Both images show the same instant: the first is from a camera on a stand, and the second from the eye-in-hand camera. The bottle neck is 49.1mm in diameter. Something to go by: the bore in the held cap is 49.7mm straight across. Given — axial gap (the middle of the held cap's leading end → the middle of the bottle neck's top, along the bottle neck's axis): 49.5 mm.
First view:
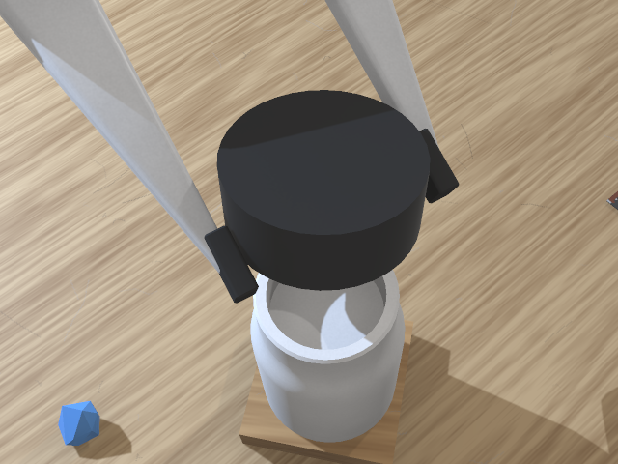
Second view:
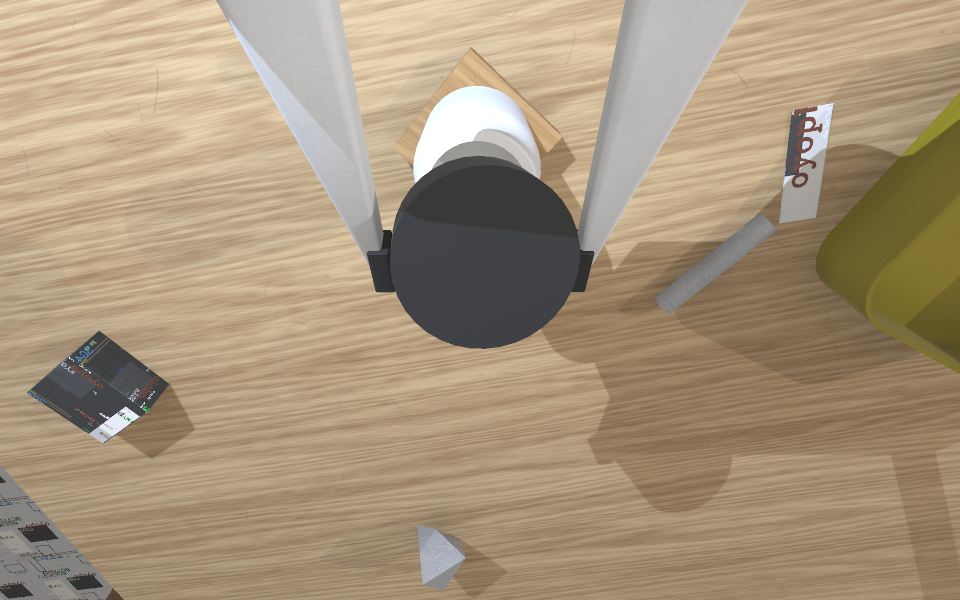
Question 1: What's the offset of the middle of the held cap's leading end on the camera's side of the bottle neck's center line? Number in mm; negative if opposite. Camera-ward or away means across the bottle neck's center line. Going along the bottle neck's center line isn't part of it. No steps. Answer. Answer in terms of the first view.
0.0
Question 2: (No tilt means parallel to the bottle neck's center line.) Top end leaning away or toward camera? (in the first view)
away
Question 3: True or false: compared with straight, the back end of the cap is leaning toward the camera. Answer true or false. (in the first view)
false
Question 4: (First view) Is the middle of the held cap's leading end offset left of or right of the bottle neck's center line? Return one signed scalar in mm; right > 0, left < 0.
0.0
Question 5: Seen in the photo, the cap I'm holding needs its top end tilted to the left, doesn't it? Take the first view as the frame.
Yes
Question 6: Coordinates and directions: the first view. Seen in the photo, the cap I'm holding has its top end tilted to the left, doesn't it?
No
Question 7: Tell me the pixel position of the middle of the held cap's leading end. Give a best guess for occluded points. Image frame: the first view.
[322, 213]
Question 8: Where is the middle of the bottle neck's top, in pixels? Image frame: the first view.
[326, 293]
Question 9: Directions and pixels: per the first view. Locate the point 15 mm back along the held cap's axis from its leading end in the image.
[323, 173]
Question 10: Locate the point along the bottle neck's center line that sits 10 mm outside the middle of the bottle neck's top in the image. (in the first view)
[325, 279]
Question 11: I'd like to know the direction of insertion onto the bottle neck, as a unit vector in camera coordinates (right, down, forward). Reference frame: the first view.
[0.04, 0.52, 0.86]
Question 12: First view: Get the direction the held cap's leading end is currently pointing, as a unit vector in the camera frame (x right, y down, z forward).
[0.00, 0.67, 0.75]
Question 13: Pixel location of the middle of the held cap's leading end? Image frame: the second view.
[477, 242]
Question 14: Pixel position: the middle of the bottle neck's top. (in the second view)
[477, 192]
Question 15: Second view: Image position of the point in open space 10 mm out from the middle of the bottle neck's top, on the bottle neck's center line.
[477, 200]
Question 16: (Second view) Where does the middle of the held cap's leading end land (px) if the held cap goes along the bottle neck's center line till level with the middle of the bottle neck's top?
[477, 192]
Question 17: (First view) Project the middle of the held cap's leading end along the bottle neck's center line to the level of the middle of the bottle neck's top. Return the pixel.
[325, 292]
